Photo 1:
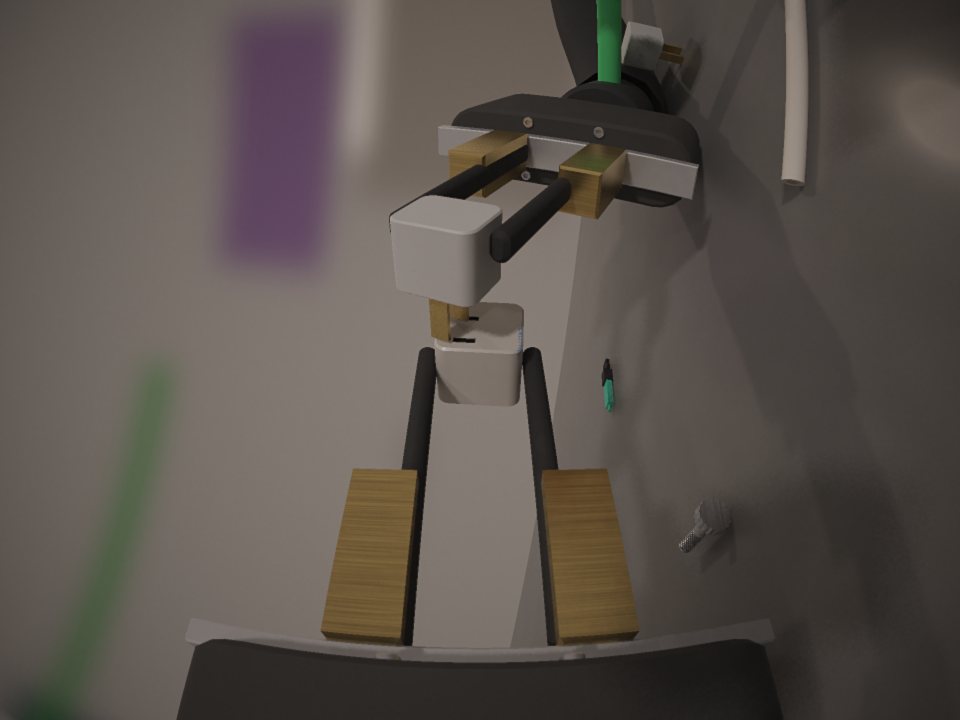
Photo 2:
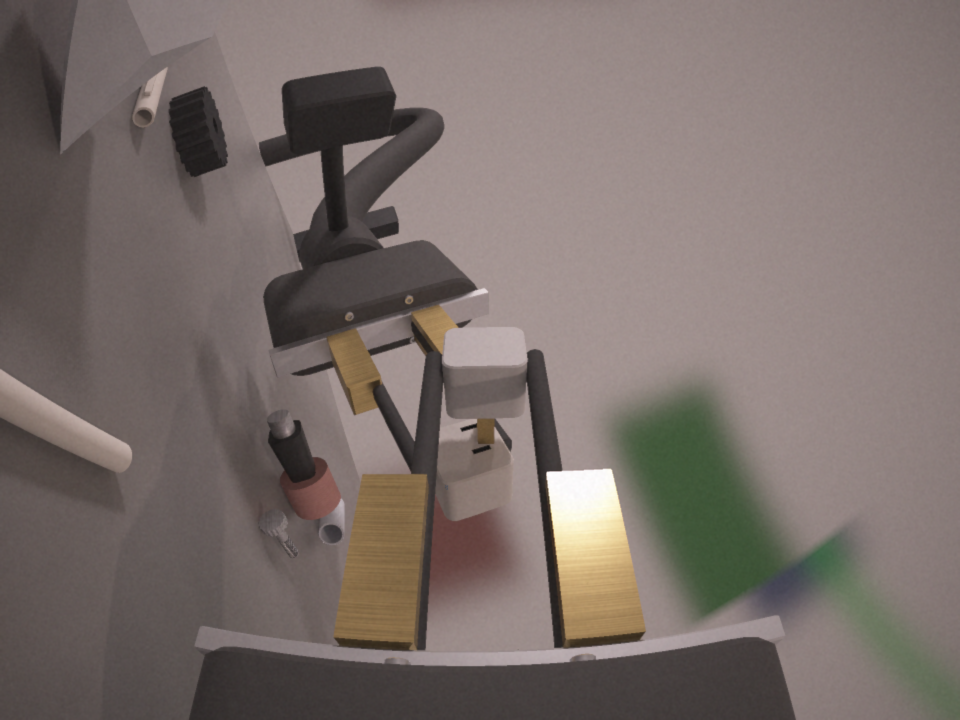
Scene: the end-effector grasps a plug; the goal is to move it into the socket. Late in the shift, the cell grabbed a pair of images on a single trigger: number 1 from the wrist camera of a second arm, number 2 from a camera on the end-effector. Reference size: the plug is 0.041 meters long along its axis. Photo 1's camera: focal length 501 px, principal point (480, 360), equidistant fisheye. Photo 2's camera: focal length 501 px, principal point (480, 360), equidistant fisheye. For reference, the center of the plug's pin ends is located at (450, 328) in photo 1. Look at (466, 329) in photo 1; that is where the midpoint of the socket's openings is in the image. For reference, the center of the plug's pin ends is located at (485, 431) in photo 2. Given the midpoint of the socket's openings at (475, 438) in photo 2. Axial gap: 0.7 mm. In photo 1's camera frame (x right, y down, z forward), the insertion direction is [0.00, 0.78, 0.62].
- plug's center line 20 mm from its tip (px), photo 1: (448, 275)
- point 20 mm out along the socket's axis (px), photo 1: (465, 275)
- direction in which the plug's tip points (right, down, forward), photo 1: [0.00, 0.78, 0.62]
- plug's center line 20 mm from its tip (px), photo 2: (485, 392)
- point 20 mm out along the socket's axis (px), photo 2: (473, 399)
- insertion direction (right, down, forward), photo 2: [0.02, 0.79, 0.61]
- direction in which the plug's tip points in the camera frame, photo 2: [0.02, 0.79, 0.61]
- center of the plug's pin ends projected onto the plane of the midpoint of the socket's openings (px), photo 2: (485, 432)
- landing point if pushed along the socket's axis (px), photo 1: (450, 330)
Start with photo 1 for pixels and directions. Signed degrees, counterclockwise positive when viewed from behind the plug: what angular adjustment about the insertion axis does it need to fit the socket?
+22
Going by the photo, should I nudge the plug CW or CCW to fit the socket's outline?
Nudge it 22° CCW.
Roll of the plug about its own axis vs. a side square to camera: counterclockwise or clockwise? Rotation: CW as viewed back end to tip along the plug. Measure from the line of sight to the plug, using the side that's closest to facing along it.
clockwise
